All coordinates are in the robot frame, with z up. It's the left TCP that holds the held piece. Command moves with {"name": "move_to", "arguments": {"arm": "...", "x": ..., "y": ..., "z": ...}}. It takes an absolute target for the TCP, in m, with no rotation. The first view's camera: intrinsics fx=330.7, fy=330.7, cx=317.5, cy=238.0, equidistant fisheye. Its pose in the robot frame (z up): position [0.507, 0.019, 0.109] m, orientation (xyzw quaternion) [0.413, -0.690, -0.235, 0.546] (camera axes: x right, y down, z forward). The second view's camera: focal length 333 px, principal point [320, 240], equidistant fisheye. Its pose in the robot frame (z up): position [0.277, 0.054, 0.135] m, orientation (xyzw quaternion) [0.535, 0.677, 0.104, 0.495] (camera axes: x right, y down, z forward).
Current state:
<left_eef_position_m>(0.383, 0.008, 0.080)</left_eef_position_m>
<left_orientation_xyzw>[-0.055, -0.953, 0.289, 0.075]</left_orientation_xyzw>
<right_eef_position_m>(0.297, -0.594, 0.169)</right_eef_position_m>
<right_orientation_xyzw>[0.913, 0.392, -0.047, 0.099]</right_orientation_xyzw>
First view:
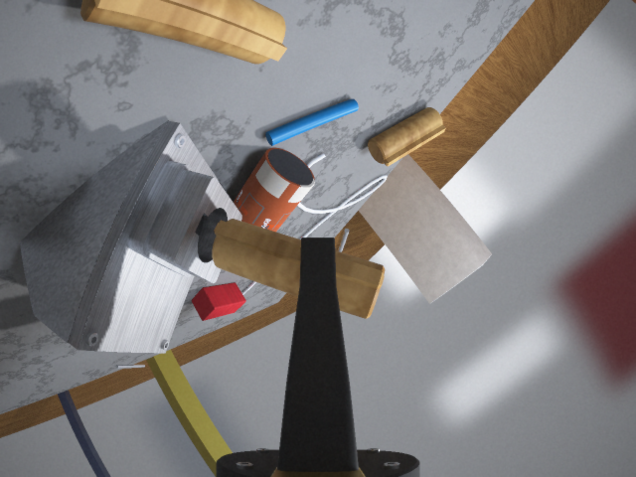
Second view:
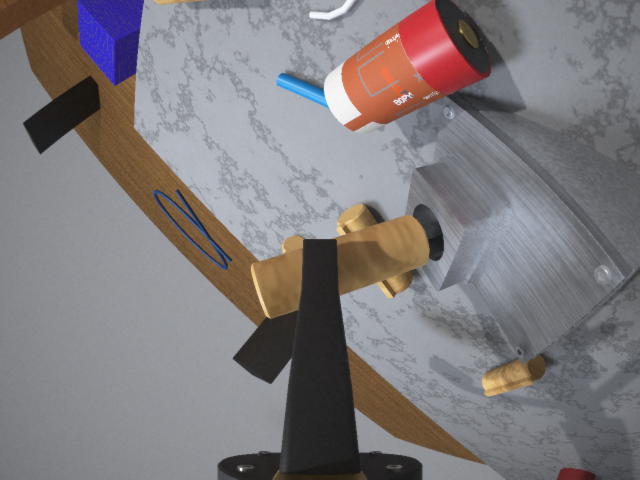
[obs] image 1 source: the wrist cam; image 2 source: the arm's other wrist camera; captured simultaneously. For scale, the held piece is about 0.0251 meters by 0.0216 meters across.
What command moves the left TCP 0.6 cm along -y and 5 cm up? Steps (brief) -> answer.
Now at (0.383, 0.008, 0.080)
Move by (0.000, -0.006, 0.050)
x: 0.383 + 0.000 = 0.383
y: 0.008 - 0.006 = 0.002
z: 0.080 + 0.050 = 0.130
So: {"name": "move_to", "arguments": {"arm": "left", "x": 0.383, "y": 0.002, "z": 0.130}}
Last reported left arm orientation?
[-0.055, -0.953, 0.289, 0.075]
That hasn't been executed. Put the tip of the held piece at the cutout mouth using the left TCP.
{"name": "move_to", "arguments": {"arm": "left", "x": 0.383, "y": 0.010, "z": 0.074}}
